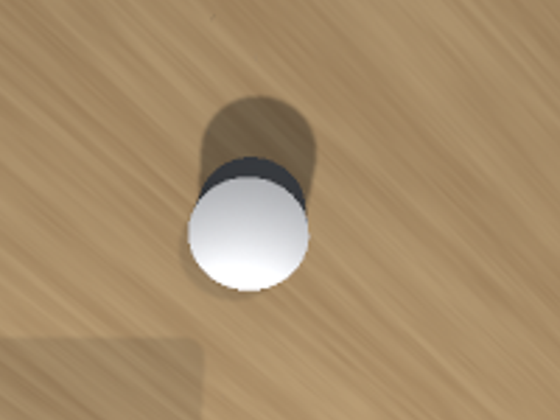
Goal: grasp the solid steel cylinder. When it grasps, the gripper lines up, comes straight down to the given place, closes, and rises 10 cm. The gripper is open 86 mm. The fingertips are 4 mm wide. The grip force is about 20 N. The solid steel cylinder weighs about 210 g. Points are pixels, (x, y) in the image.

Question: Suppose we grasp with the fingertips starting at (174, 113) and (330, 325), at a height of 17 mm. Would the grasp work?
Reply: Yes
